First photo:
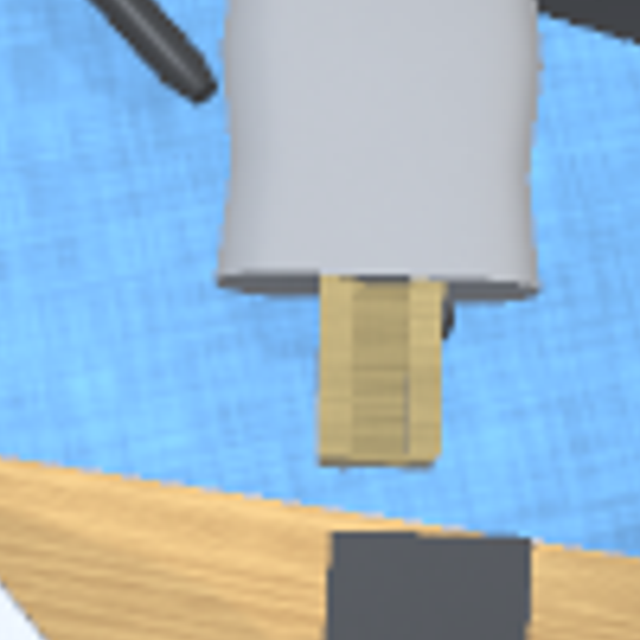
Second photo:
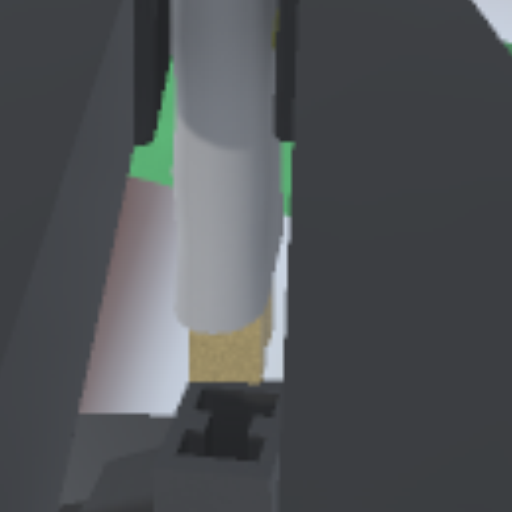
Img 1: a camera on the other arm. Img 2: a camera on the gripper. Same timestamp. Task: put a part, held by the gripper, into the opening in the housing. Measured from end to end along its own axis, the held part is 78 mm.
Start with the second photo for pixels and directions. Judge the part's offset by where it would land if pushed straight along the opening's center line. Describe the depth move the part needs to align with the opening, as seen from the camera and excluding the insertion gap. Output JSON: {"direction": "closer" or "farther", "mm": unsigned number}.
{"direction": "closer", "mm": 3.9}

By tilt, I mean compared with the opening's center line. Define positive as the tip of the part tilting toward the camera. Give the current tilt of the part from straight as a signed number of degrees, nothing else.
2

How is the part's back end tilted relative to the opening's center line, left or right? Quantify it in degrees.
right, 1°
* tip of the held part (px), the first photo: (376, 464)
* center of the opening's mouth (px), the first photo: (436, 537)
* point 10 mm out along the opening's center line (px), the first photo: (444, 378)
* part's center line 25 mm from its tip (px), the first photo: (384, 72)
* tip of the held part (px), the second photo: (232, 357)
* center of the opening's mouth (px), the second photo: (229, 423)
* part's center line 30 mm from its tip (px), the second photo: (231, 94)
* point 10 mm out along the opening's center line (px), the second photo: (227, 339)
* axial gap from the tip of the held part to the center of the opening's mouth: 4.4 mm
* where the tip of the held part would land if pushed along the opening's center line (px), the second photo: (233, 392)
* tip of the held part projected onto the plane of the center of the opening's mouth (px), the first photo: (373, 534)

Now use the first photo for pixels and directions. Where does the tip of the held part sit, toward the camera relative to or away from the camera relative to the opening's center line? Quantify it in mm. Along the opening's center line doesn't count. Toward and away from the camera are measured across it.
toward, 0.5 mm

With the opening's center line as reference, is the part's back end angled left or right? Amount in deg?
left, 2°
